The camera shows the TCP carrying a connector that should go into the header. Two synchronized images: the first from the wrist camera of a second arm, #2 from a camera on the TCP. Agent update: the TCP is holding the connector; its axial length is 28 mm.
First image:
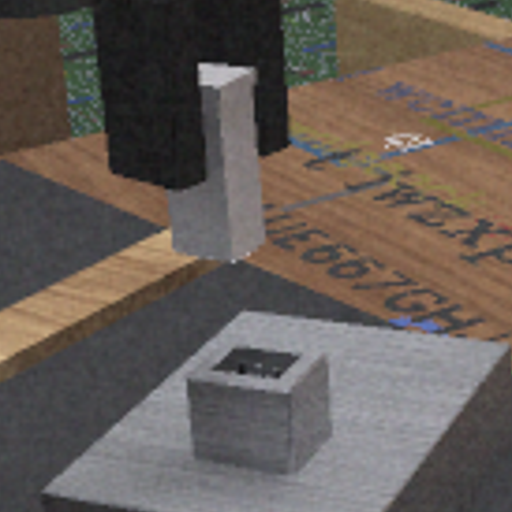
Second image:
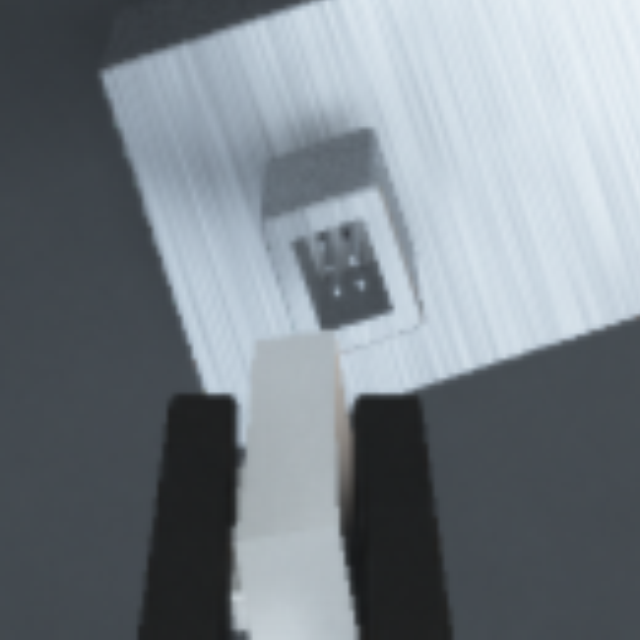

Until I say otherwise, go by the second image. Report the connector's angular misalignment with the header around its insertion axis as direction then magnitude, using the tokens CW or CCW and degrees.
CW 9

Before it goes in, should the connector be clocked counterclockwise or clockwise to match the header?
counterclockwise

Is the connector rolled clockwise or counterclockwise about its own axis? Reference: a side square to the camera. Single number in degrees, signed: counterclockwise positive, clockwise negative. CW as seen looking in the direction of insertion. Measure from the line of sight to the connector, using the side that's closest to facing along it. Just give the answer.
+10

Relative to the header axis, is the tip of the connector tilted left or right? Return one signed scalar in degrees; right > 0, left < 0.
+1

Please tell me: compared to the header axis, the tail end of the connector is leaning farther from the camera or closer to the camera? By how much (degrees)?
0°

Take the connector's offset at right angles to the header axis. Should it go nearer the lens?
No
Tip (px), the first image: (219, 248)
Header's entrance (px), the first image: (256, 362)
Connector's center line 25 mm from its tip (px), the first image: (204, 90)
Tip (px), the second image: (302, 385)
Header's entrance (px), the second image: (342, 276)
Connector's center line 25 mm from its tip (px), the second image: (299, 582)
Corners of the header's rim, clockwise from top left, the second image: (290, 241), (363, 217), (394, 310), (321, 334)
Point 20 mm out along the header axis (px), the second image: (349, 389)
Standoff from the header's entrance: 2.07 cm
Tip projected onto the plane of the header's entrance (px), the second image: (301, 268)
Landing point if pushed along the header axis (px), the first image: (230, 372)
